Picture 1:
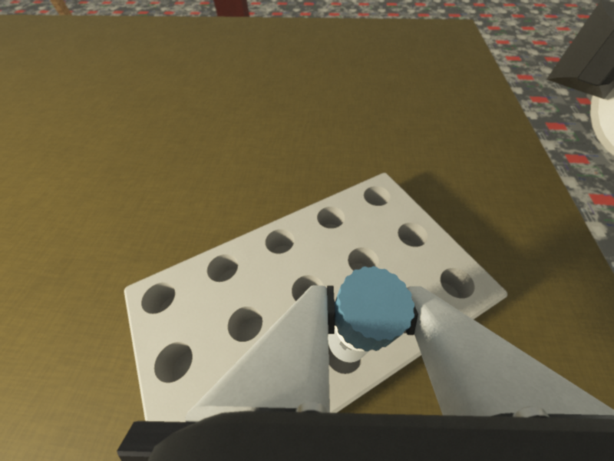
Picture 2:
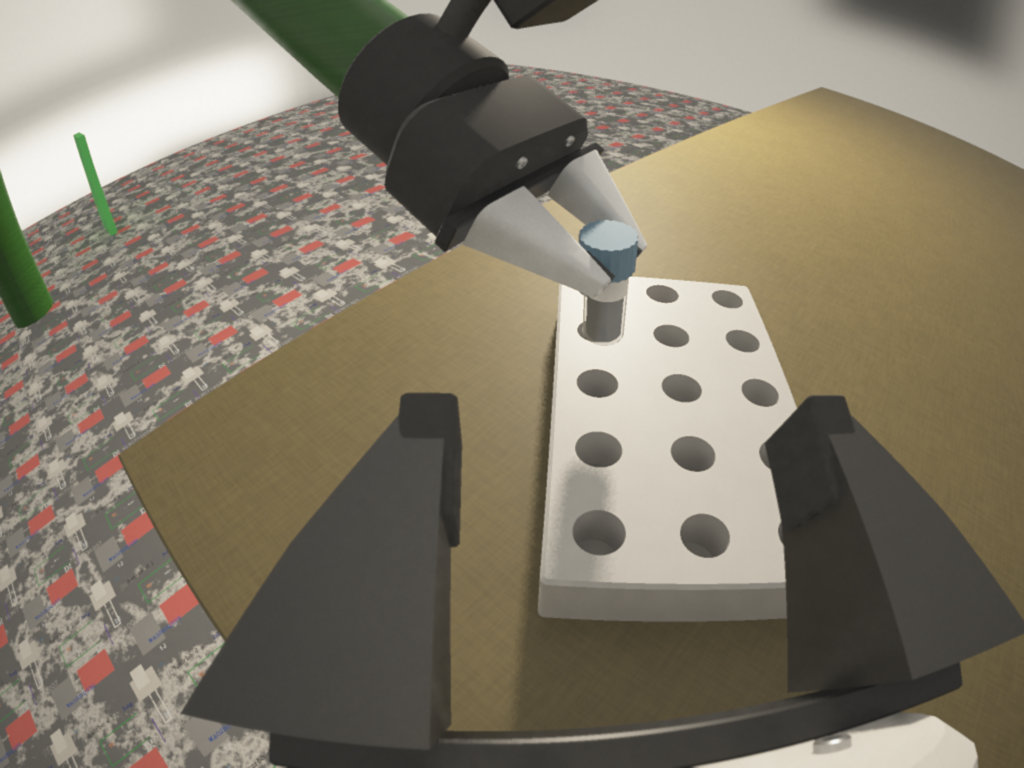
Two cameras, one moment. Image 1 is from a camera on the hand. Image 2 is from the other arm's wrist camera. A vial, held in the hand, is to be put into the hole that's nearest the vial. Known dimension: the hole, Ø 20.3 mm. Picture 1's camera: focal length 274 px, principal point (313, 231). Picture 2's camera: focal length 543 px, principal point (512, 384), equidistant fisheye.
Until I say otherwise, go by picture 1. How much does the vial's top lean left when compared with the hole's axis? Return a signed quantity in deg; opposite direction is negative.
-5.2
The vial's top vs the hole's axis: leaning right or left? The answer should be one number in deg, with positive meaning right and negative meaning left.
5.2
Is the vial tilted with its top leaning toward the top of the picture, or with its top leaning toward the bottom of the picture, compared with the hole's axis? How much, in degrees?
down, 0.1°
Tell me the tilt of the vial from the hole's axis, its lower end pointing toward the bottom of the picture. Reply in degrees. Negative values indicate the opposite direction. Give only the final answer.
-0.1
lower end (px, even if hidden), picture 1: (348, 340)
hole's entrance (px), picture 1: (344, 353)
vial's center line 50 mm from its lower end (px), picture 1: (376, 301)
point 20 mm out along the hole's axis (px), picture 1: (346, 344)
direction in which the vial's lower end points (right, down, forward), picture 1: [-0.06, 0.56, 0.82]
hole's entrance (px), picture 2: (597, 383)
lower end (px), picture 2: (603, 333)
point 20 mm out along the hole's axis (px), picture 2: (601, 350)
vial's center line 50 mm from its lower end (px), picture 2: (608, 236)
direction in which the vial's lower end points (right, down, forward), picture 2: [0.07, 0.68, 0.73]
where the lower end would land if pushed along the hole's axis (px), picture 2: (597, 382)
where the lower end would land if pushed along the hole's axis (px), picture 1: (343, 353)
